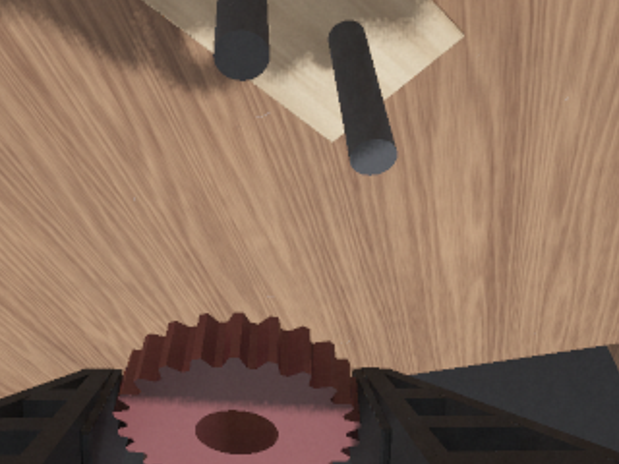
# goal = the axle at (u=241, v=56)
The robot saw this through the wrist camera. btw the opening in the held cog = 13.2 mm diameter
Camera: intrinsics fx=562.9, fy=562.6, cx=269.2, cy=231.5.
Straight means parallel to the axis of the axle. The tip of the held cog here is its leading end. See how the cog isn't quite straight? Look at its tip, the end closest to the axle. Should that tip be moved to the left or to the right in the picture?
Left
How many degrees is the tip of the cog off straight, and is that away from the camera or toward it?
8.1°, away from the camera
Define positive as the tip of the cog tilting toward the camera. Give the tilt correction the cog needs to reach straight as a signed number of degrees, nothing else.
8.1
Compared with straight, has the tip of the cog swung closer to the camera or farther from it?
farther
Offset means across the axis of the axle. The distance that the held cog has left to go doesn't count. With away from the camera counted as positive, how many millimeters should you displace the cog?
-22 mm
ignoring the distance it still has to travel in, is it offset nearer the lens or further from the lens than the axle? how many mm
further from the lens, 22 mm
